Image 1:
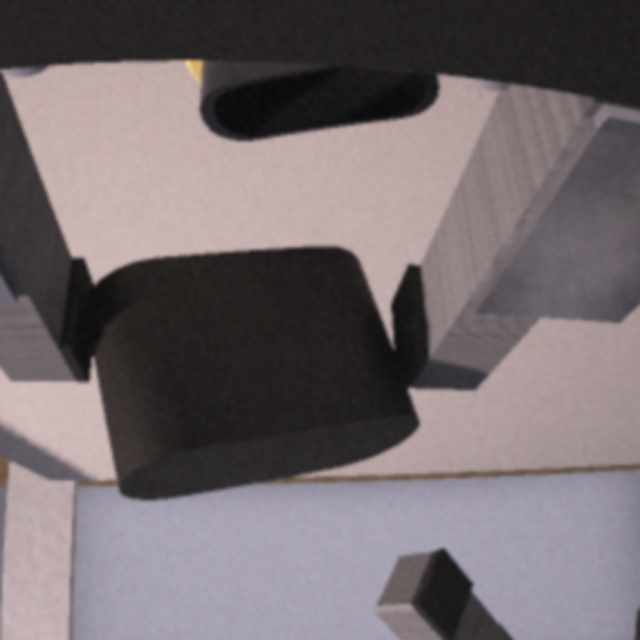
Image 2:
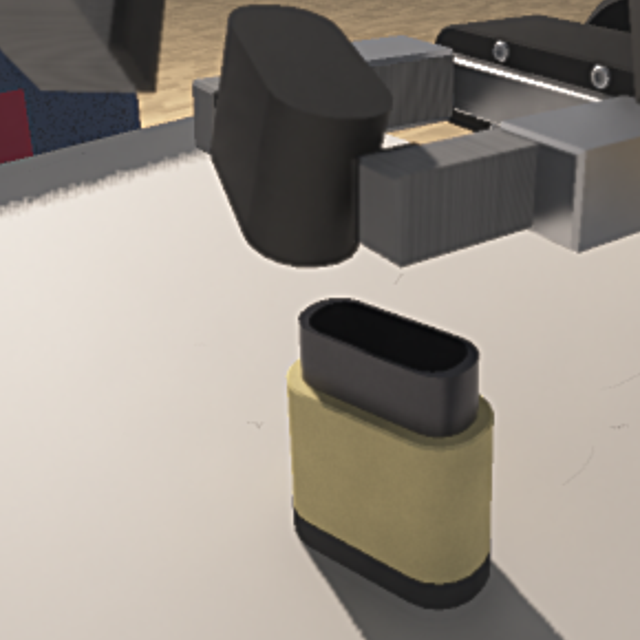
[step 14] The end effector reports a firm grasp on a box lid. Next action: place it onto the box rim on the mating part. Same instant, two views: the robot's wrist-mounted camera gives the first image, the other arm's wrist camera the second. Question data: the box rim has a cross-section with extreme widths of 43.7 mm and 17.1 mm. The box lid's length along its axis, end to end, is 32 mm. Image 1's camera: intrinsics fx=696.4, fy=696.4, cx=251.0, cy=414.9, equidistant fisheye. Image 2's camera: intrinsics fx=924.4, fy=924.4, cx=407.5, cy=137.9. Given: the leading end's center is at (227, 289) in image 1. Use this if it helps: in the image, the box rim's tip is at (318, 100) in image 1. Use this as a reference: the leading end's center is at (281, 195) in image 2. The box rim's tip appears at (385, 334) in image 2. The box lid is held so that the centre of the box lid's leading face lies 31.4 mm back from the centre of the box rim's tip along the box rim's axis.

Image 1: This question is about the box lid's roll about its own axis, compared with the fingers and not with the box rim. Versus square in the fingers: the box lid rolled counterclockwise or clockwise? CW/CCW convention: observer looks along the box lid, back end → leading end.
Clockwise
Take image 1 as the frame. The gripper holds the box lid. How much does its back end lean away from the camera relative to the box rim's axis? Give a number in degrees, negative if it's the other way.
-4.2
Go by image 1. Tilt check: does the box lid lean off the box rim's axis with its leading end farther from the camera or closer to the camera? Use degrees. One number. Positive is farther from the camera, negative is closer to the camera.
4.2
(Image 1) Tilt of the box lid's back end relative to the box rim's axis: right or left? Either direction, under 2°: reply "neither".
Right
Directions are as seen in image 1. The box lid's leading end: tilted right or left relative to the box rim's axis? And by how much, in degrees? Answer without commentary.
Left, 14.7°
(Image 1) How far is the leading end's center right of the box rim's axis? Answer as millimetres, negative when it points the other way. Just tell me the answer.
-16.7
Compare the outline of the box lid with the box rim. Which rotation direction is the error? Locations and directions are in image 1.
Clockwise
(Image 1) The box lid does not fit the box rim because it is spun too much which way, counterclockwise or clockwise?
clockwise
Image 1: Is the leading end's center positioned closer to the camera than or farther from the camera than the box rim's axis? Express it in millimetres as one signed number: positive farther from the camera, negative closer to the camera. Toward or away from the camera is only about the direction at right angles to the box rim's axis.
13.9
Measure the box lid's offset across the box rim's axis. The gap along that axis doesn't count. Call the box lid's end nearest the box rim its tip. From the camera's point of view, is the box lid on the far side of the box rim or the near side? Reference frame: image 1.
The far side
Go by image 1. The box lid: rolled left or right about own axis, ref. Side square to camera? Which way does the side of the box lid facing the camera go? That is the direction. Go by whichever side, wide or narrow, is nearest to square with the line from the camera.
Right
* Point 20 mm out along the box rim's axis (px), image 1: (324, 190)
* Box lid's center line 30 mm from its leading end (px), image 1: (272, 446)
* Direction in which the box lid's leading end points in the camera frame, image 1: [-0.25, -0.91, 0.34]
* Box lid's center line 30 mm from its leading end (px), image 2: (304, 65)
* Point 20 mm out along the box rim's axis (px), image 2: (384, 251)
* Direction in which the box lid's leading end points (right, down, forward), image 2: [-0.21, 0.86, 0.46]
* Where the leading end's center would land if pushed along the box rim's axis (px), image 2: (288, 326)
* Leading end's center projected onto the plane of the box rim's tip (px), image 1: (230, 148)
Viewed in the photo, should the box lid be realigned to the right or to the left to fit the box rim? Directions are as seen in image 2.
Right
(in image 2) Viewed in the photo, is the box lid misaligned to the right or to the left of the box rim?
Left
